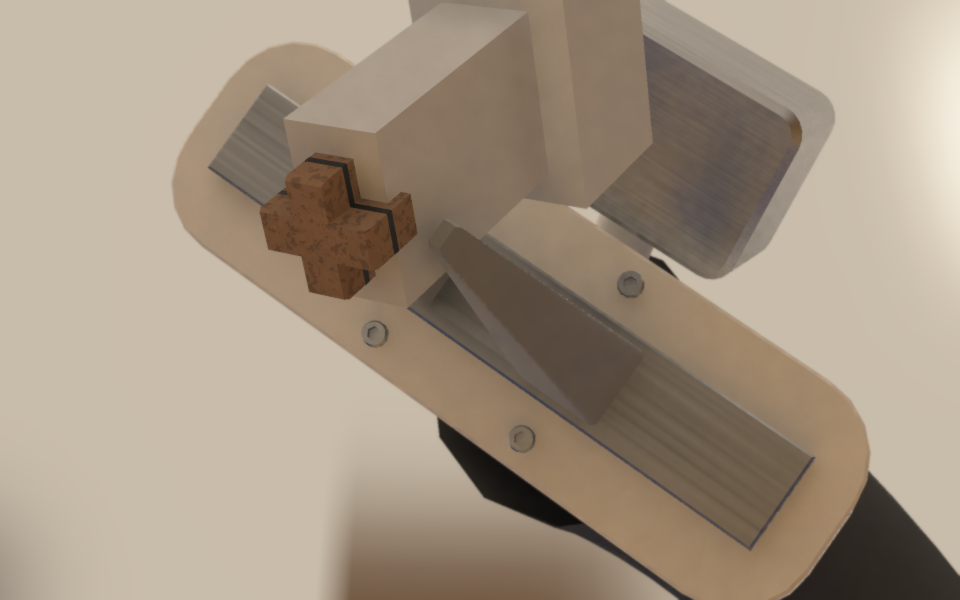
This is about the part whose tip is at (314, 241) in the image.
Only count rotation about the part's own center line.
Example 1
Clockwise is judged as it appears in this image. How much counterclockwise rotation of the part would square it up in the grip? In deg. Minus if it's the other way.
-26
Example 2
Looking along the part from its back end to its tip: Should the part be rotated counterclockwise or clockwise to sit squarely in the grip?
counterclockwise
